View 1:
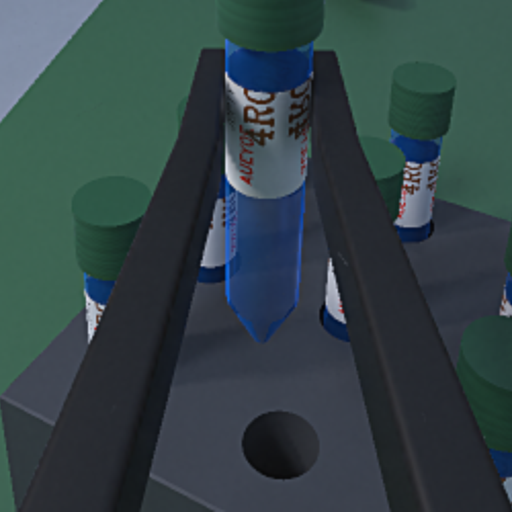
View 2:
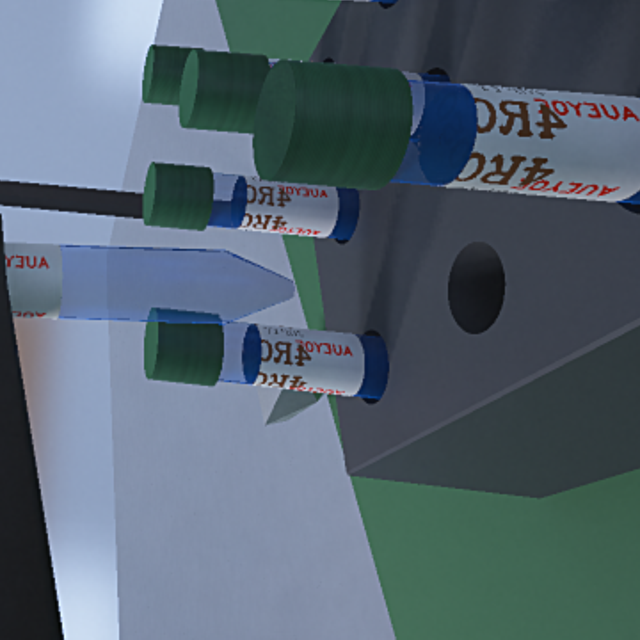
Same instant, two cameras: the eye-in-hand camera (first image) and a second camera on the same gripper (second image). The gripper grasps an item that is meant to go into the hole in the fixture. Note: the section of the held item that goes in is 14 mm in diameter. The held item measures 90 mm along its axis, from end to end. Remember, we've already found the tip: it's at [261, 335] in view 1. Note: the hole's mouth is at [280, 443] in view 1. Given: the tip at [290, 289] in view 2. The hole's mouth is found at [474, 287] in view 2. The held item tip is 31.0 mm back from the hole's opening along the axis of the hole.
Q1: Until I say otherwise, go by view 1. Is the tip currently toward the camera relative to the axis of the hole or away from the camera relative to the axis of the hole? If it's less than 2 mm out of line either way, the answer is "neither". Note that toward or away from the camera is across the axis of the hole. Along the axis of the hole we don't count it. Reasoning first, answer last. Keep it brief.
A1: View 1: tip at [261, 335], hole at [280, 443]
View 2: tip at [290, 289], hole at [474, 287]
Let g be the gap along the axis, d the offset away from view 1's camera, and s the offset to the right in view 1
s ≈ -5.1 mm
In view 1 it looks 19.3 mm out along the axis: 0.61 g + 0.79 d + 0.02 s = 19.3
In view 2 it looks 28.6 mm out along the axis: 0.86 g + 0.4 d - 0.3 s = 28.6
Solving: g = 31.3 mm, d = 0.4 mm
Answer: neither
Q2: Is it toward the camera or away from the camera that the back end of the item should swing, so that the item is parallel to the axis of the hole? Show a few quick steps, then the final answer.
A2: If it were straight, the item would be seen about 44° from end-on
It's seen about 38° from end-on
Its back end leans 44 - 38 = 6° toward the camera, so its tip points away from the camera
Answer: away
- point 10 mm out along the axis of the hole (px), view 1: [282, 412]
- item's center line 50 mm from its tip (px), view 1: [266, 145]
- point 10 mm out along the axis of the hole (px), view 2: [417, 281]
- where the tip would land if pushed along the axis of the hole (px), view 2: [461, 306]
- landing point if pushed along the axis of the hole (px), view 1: [257, 439]
